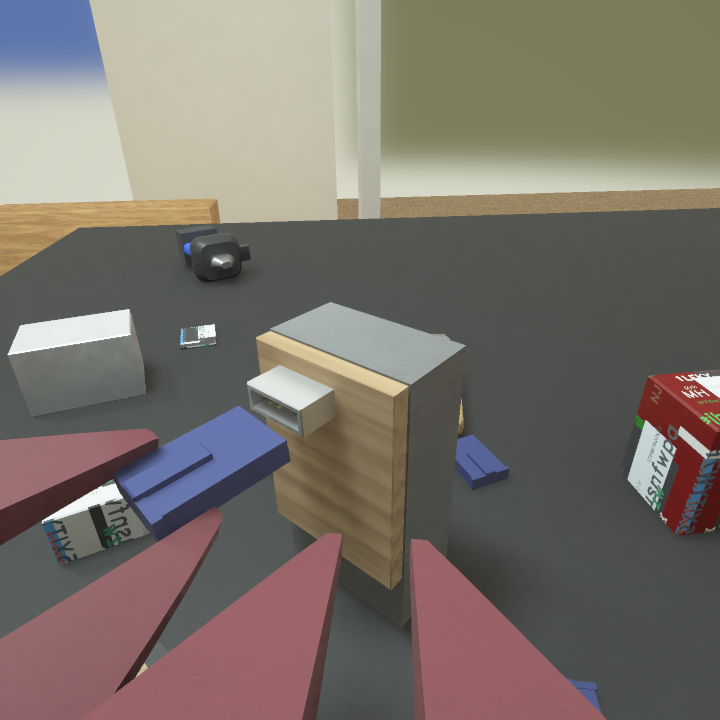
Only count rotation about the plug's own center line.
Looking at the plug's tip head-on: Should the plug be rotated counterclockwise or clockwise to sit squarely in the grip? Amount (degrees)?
25.8° counterclockwise
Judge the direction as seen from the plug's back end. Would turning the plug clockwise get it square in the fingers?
yes
